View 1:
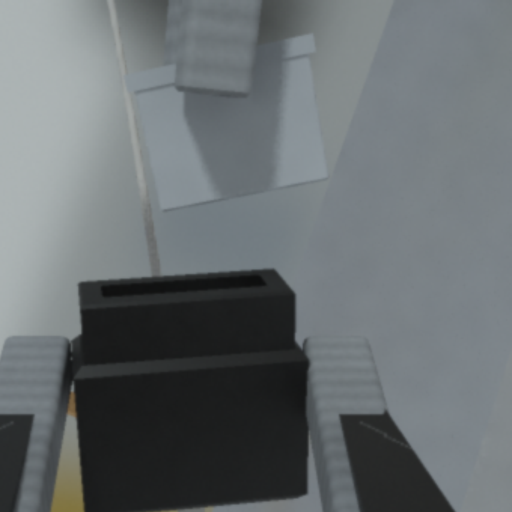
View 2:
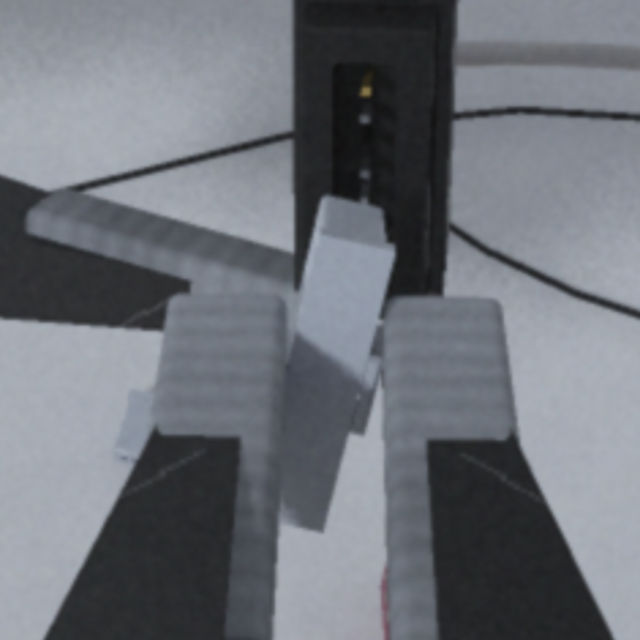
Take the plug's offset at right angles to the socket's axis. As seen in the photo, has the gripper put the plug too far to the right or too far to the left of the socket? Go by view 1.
It has put it too far to the right.
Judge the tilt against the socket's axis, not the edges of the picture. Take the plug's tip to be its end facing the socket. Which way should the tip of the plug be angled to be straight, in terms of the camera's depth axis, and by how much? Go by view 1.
Away from the camera, 4°
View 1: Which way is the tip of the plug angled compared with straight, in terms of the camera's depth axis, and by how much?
Toward the camera, 4°
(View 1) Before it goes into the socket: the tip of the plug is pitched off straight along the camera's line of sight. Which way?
Toward the lens
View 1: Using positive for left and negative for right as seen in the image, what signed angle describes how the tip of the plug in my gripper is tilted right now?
-10°
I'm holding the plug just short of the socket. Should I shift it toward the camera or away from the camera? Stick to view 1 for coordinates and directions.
I should shift it away from the camera.
